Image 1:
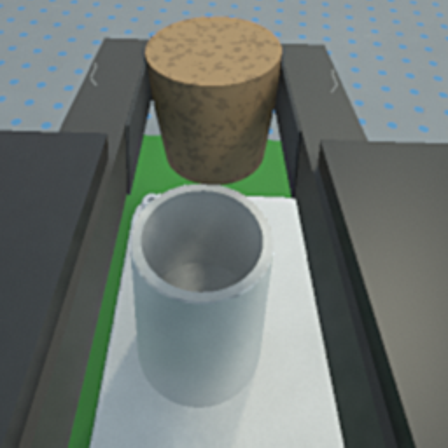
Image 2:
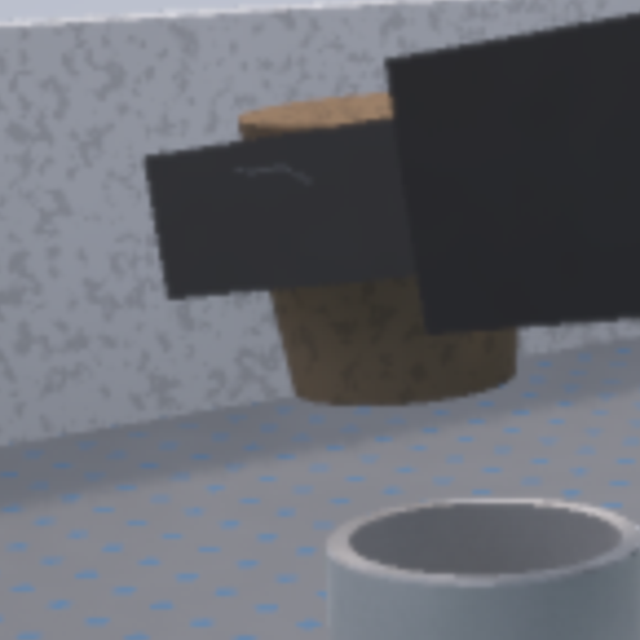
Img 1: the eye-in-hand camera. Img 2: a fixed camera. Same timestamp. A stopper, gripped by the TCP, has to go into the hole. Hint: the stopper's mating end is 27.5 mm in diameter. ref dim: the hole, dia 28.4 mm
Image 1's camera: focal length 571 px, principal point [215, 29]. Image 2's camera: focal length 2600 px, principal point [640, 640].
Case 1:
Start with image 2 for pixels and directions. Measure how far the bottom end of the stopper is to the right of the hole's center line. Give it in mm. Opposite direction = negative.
-8.0
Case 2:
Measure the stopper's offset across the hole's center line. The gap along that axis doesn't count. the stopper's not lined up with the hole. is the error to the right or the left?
to the left
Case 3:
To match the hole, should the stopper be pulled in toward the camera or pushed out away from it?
Pulled in
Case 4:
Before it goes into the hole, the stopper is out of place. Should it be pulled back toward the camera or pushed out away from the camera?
Pulled back
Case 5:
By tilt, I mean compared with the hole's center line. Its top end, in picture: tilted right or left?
left
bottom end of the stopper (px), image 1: [215, 150]
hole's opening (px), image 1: [202, 236]
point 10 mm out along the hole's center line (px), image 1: [203, 207]
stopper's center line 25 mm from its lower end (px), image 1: [213, 62]
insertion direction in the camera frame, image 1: [-0.03, 0.85, 0.52]
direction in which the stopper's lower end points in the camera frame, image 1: [0.01, 0.88, 0.48]
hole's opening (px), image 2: [485, 537]
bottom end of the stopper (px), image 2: [405, 381]
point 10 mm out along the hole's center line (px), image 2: [483, 443]
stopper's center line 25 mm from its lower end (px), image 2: [383, 144]
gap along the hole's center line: 14.2 mm
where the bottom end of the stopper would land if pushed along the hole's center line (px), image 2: [409, 510]
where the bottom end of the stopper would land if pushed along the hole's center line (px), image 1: [213, 191]
